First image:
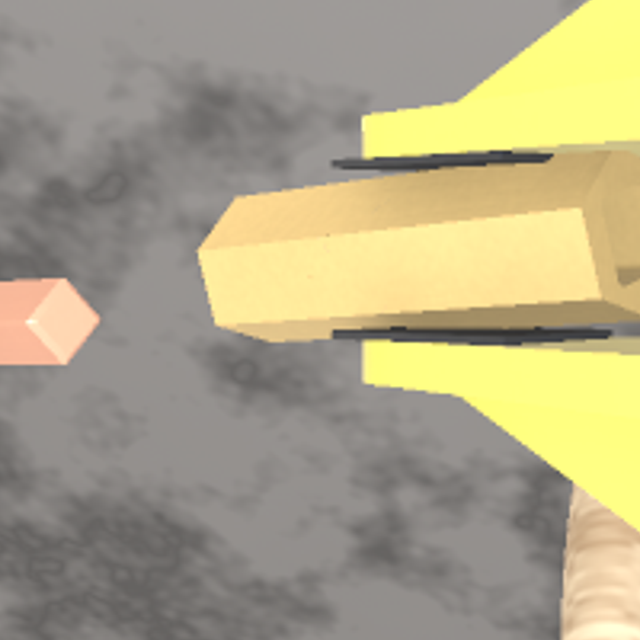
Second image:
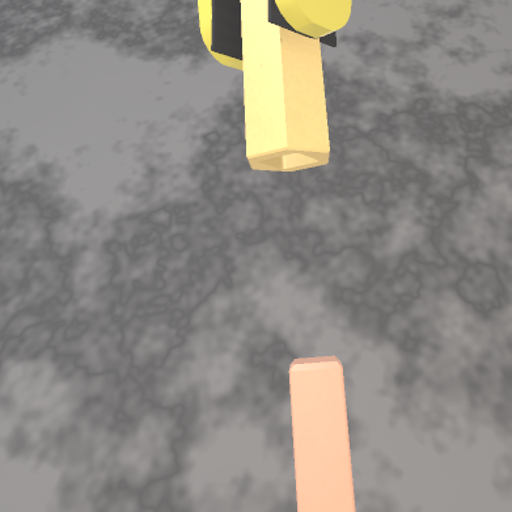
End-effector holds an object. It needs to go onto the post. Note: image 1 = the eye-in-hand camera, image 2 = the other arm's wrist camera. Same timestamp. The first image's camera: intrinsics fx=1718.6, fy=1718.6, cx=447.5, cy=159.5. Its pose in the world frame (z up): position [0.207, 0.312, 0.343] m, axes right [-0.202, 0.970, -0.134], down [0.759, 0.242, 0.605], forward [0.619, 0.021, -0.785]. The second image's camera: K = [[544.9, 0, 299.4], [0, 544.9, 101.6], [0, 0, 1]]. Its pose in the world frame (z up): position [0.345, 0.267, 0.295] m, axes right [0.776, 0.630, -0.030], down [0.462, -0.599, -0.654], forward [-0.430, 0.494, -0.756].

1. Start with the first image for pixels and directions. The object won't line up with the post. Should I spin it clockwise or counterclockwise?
Spin it 30° counterclockwise.

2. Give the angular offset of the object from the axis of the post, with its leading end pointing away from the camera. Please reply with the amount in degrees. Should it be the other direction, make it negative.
-2

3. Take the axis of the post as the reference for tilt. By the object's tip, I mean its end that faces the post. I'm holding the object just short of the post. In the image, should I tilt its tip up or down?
Up

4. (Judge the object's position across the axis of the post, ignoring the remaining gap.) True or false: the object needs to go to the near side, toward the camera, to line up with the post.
True

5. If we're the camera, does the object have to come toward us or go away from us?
toward us

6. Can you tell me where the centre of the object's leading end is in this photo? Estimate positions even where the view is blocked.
[251, 270]

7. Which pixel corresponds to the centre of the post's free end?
[67, 321]

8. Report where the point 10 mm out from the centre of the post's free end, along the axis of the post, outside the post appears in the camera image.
[129, 319]

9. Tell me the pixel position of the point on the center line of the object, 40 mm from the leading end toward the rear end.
[614, 234]

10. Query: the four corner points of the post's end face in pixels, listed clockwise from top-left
[67, 283], [99, 319], [68, 359], [35, 322]

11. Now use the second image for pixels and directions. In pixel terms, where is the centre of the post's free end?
[315, 359]

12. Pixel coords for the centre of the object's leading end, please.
[289, 161]

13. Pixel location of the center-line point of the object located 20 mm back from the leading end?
[281, 38]

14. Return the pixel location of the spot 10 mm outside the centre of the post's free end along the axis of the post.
[308, 274]

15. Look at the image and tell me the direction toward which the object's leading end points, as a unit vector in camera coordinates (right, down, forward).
[0.07, 0.93, -0.35]

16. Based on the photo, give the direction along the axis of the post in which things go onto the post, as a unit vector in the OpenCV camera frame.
[0.07, 0.95, -0.31]

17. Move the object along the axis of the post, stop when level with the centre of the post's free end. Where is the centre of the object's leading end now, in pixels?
[302, 356]

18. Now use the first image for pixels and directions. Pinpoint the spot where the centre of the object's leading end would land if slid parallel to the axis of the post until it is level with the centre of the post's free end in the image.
[82, 280]

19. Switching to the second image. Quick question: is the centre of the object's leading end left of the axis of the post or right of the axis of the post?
Left

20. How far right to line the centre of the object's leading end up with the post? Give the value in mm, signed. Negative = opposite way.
1.5

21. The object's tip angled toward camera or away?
toward
